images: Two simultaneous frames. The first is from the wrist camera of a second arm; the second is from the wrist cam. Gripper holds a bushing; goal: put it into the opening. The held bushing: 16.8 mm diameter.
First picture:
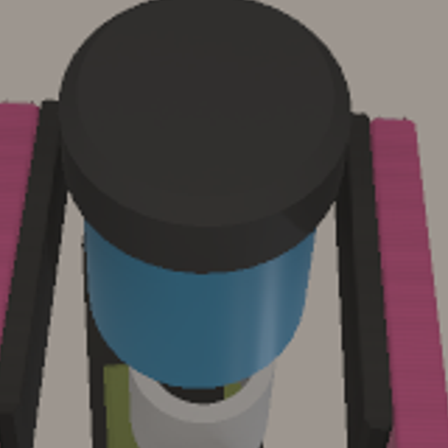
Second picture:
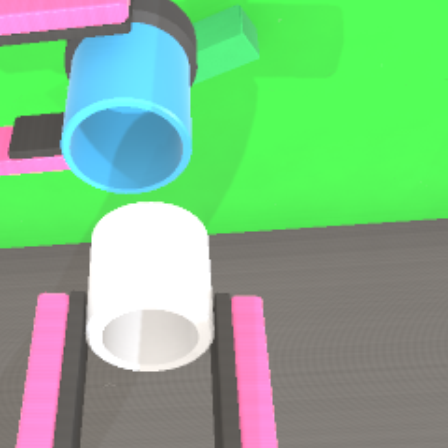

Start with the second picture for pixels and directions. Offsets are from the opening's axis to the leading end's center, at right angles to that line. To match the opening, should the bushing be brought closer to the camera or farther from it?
Farther
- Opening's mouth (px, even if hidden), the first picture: (197, 285)
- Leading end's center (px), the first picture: (202, 349)
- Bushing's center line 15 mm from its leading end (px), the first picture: (199, 408)
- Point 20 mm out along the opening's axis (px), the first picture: (193, 382)
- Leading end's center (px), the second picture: (149, 241)
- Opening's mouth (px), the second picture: (126, 149)
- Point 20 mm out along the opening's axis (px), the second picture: (121, 243)
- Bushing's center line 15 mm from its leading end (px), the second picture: (150, 329)
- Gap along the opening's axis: 20.9 mm
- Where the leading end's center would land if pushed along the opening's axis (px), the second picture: (152, 143)
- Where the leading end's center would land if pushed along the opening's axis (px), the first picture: (207, 247)
